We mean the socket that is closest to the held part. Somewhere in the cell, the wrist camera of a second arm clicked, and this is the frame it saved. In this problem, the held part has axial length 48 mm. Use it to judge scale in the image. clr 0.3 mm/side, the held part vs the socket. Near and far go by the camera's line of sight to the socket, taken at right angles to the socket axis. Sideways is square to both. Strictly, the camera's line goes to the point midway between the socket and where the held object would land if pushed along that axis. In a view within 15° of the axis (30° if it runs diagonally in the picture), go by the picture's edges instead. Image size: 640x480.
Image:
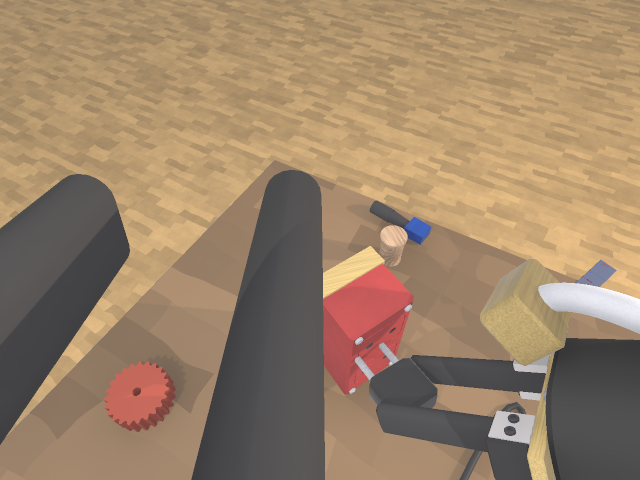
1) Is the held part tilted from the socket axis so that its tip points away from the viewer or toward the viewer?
Away

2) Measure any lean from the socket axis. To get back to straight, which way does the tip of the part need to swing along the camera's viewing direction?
Toward the camera

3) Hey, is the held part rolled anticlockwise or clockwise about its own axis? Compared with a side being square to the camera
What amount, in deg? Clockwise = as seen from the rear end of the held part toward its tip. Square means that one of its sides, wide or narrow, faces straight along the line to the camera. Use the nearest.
Clockwise, 22 degrees

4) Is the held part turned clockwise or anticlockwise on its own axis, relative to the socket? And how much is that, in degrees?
Clockwise, 4 degrees

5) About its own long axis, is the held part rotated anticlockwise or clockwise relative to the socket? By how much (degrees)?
Clockwise, 4 degrees

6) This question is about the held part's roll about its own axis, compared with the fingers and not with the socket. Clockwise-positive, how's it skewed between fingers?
-18°

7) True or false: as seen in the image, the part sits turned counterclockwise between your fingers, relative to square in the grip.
True

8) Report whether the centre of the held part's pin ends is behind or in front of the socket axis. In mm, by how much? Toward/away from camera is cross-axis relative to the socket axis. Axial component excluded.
Can't tell exactly from this view: somewhere between 0 mm and 10 mm behind. A closer look or another angle would help.
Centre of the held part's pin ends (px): (369, 351)
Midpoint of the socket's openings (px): (381, 338)
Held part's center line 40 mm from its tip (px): (409, 400)
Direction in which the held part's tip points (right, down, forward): [-0.52, -0.55, 0.66]
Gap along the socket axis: 1 mm
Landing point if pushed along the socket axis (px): (368, 350)
